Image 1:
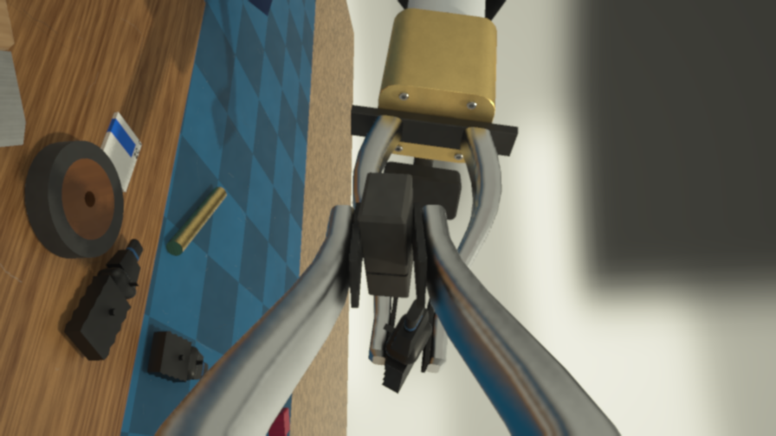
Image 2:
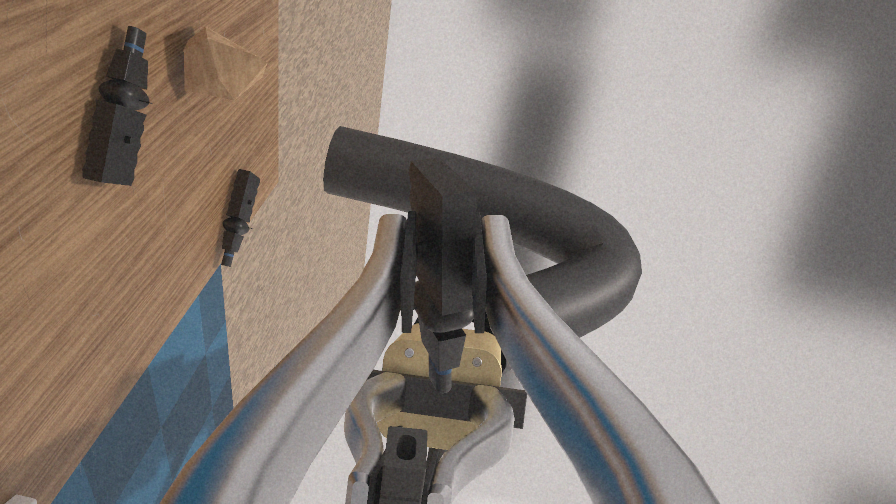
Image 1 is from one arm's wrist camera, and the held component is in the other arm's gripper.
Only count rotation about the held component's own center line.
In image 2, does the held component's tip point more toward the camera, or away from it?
Away

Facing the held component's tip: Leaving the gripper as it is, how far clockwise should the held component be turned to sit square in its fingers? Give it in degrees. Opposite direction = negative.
-21

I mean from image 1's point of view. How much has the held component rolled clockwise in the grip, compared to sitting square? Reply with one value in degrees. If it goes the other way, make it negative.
21

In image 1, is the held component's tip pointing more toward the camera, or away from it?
Toward

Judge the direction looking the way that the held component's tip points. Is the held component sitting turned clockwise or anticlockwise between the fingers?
Anticlockwise
